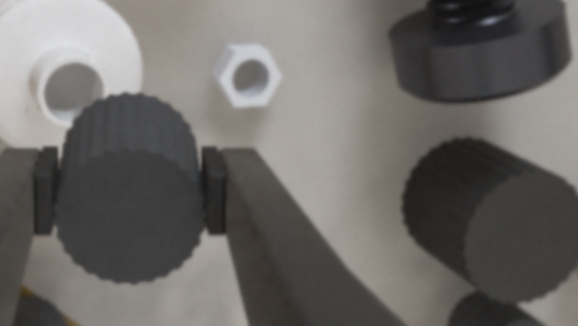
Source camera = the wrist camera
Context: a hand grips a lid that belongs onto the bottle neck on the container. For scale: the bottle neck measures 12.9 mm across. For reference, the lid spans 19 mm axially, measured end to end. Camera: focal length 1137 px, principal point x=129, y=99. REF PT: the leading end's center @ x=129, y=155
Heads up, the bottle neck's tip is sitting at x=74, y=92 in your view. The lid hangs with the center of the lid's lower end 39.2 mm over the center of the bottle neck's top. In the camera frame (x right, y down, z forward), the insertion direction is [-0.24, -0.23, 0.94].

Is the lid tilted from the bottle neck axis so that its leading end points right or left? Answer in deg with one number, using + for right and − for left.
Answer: 14
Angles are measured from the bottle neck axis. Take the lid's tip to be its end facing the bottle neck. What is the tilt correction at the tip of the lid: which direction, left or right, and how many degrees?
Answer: Left, 14°
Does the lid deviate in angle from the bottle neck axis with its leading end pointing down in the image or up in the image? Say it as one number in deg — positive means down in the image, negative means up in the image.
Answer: -8
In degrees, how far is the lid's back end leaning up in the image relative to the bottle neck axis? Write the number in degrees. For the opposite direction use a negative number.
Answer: -8
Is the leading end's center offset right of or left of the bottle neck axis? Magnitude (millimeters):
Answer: 0 mm
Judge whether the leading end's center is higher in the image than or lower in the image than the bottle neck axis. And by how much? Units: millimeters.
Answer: 0 mm
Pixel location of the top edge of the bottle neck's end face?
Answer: x=73, y=55
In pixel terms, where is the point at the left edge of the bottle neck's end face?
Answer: x=37, y=94
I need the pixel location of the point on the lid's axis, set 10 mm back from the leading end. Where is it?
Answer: x=129, y=186
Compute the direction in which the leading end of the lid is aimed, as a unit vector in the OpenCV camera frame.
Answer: [0.00, -0.37, 0.93]
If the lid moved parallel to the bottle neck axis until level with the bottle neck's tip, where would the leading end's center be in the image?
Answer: x=75, y=92
